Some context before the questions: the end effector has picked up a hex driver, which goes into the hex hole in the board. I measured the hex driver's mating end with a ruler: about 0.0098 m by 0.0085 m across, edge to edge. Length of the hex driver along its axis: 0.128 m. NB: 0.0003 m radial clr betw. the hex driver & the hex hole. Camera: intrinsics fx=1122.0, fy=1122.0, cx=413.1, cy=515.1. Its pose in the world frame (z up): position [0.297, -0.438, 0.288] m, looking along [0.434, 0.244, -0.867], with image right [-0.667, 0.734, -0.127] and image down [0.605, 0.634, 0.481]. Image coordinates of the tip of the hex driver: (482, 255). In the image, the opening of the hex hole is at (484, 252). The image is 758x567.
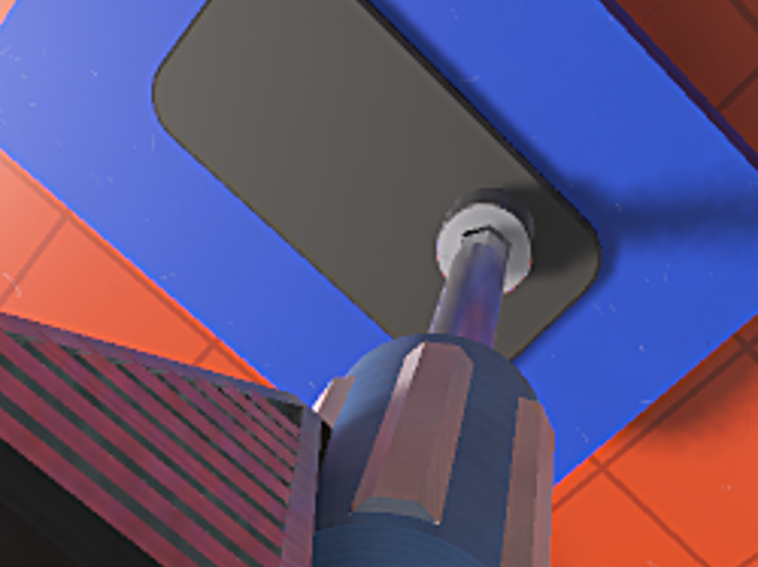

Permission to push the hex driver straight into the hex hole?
Yes. It's lined up and straight, so guide it straight in.
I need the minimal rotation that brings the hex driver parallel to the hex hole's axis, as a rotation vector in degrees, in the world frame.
[0, 0, 0]
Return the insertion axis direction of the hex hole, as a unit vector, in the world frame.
[0.00, 0.00, -1.00]
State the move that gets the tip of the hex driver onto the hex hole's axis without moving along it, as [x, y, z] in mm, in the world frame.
[-0.1, 0.1, 0.0]
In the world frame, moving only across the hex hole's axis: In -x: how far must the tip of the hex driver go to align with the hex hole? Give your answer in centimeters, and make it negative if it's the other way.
0.01
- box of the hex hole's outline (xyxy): [457, 225, 510, 278]
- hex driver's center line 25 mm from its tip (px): (471, 297)
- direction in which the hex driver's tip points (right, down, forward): [0.12, -0.48, 0.87]
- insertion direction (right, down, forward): [0.13, -0.48, 0.87]
